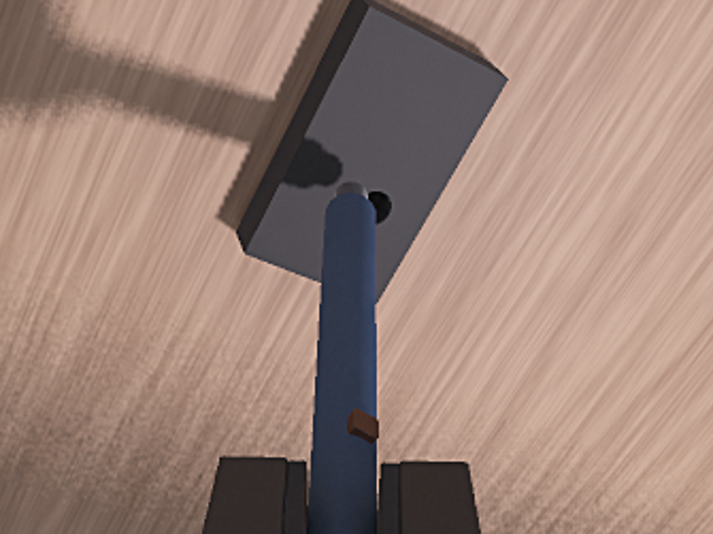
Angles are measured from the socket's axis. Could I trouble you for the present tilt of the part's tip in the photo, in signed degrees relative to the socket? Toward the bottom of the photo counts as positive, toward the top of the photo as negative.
-6°
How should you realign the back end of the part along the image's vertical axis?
Tilt it up
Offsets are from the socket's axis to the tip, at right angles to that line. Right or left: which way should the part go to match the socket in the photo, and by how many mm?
Right, 5.1 mm
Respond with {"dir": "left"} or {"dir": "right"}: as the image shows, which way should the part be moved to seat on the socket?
{"dir": "right"}
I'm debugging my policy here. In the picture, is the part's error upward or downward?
Upward
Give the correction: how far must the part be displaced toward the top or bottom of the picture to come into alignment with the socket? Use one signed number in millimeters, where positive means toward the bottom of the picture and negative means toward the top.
+4.7 mm
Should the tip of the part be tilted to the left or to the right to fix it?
The tip should be tilted to the left.
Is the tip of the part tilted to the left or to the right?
The tip is tilted to the right.
